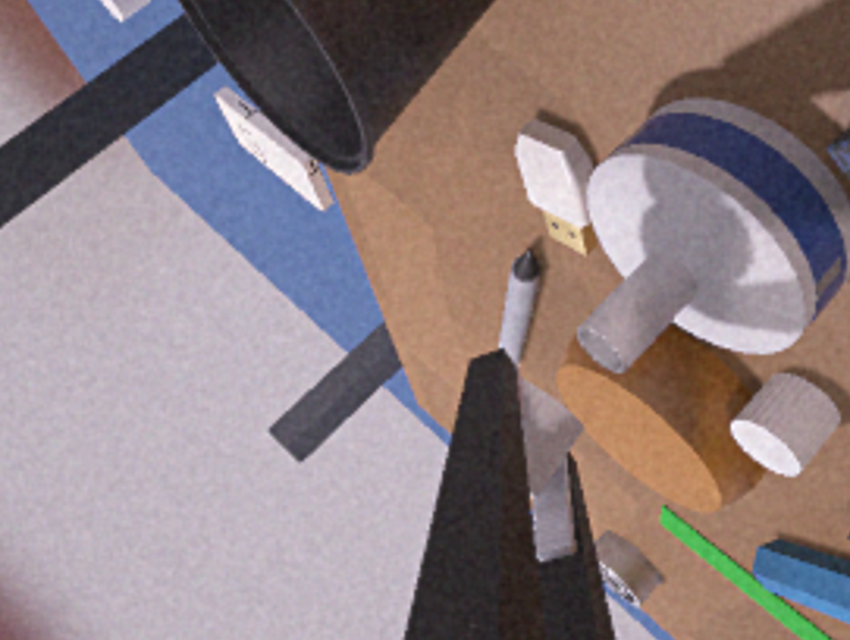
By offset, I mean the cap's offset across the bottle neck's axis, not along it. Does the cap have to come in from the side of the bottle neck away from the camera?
Yes
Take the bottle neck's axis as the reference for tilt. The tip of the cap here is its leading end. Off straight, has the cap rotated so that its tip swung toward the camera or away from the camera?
Toward the camera
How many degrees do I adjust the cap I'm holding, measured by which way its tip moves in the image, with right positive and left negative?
8°
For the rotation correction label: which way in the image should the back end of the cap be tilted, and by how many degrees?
Left, 8°
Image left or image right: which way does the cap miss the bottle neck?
Image left
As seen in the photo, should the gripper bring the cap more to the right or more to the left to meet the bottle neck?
It should bring it more to the right.
